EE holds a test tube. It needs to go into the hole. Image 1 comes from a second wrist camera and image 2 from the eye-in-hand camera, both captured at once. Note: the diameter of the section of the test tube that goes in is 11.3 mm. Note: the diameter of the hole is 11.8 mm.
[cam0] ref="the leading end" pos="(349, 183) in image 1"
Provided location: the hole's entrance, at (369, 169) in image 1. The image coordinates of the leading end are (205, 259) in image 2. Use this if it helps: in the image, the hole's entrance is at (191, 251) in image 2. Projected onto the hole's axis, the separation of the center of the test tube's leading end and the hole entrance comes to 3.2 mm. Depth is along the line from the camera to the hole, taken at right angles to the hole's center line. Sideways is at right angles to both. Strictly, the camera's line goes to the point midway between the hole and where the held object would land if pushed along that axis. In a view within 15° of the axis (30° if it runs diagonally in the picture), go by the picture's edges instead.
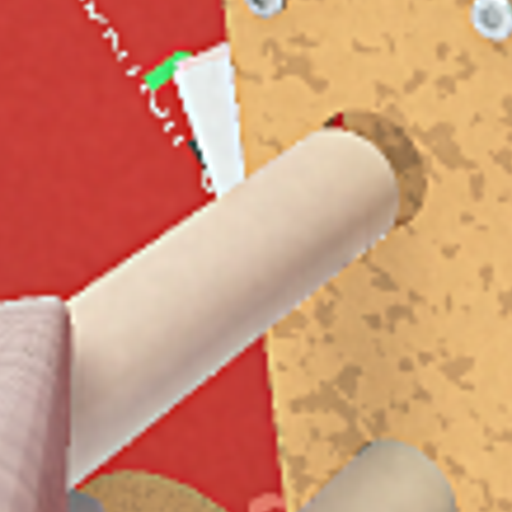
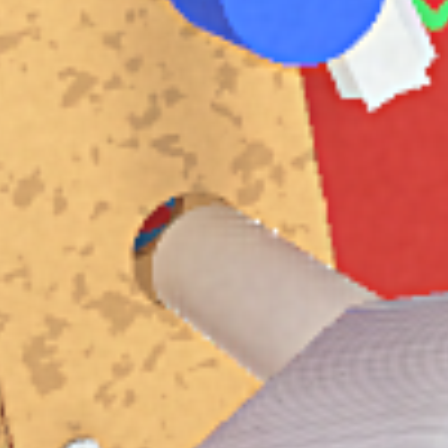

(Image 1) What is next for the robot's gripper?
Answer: It's lined up and straight, so push it straight in.
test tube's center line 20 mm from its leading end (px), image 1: (224, 276)
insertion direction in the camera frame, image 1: [0.57, -0.31, 0.76]
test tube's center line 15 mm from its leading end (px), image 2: (267, 303)
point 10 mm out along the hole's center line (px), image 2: (230, 279)
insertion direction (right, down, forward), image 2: [-0.57, -0.15, 0.81]
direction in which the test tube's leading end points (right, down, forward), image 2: [-0.57, -0.15, 0.81]
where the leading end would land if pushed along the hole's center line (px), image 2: (193, 250)
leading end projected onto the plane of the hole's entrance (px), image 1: (367, 169)
